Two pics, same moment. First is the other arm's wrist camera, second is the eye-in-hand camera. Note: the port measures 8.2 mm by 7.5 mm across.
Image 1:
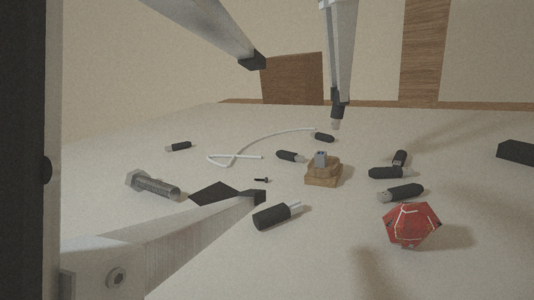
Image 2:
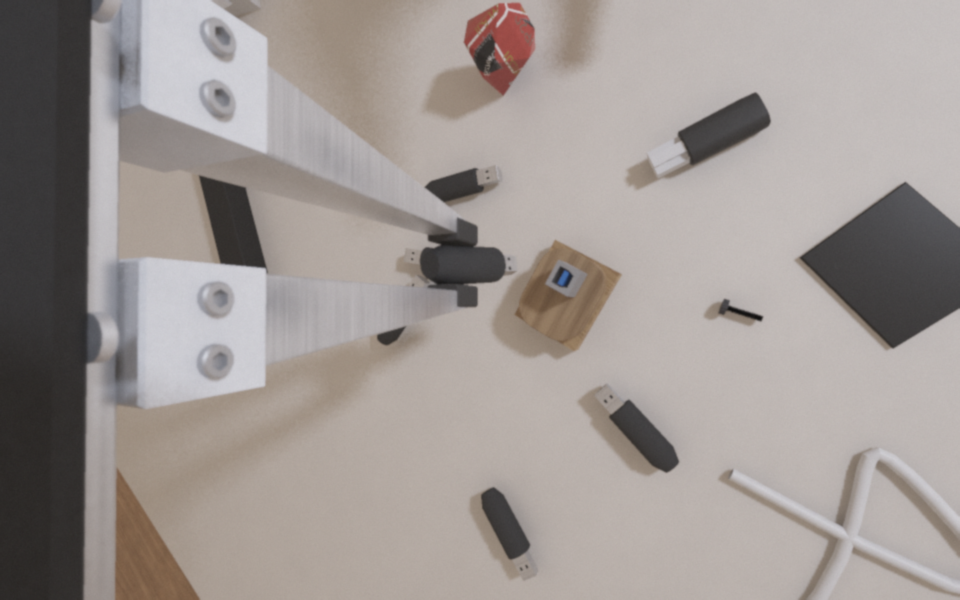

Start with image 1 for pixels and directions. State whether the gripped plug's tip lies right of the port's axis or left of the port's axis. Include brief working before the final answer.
Tip at [334, 129], port at [320, 152]
Gap along the axis ≈ 27.4 mm
Pushed straight in, it lands at [334, 152]
Its miss has a component of 14.2 px right
Scale that way ≈ 0.91 px/mm
Offset = 14.2 / 0.91 = 15.6 mm
Answer: right
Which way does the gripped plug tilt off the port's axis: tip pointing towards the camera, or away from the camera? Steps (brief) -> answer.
If it were straight, the gripped plug would be seen about 72° from end-on
It's seen about 80° from end-on
Its rear end leans 80 - 72 = 8° away from the camera, so its tip points towards the camera
Answer: towards
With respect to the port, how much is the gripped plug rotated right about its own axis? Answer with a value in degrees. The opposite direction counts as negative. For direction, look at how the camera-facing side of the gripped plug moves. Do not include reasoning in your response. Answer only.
35
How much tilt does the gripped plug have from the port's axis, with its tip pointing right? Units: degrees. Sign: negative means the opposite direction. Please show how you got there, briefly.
Tip at [334, 129]
20 mm back along its center line: [337, 110]
If it were straight, that would be at [333, 111]
The difference has a component of 3.9 px right
At about 0.98 px/mm, that's 3.9 / 0.98 = 4.0 mm
Its rear end leans asin(4.0 / 20) = 12° that way, so its tip points left
Answer: -12
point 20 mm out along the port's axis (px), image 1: [319, 136]
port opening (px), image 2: [562, 278]
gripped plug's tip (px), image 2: [509, 264]
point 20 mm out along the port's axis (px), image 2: [551, 275]
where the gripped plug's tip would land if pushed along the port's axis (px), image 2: [529, 269]
